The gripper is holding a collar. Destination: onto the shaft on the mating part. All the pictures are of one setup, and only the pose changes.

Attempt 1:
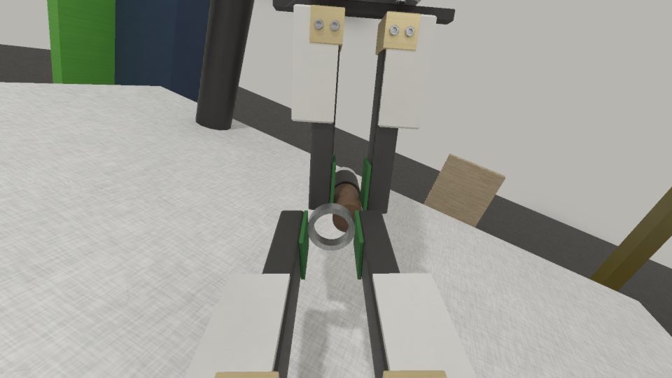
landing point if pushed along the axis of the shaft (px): (331, 219)
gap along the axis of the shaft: 6.0 mm

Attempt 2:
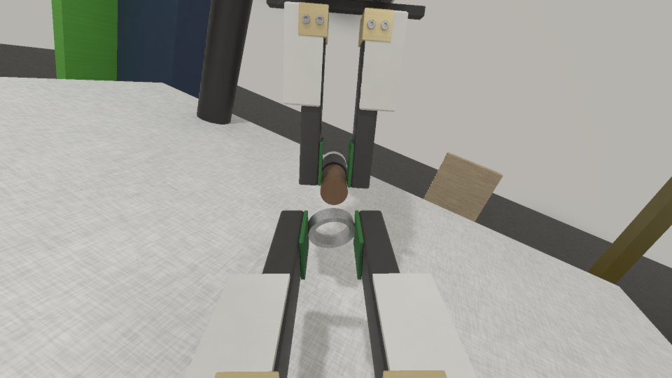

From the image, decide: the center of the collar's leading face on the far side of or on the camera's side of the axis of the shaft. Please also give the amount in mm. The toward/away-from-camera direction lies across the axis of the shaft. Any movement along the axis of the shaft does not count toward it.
6.6 mm to the far side
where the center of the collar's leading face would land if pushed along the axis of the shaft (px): (330, 201)
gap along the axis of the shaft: 33.7 mm

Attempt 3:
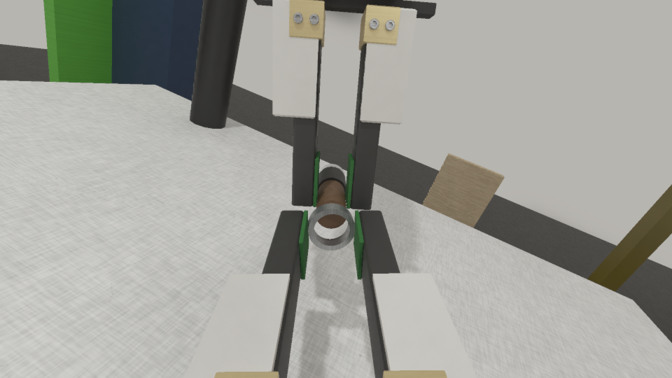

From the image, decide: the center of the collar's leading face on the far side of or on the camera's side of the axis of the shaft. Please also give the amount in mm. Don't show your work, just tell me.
3.0 mm to the far side
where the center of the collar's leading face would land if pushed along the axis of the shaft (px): (330, 219)
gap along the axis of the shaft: 6.1 mm
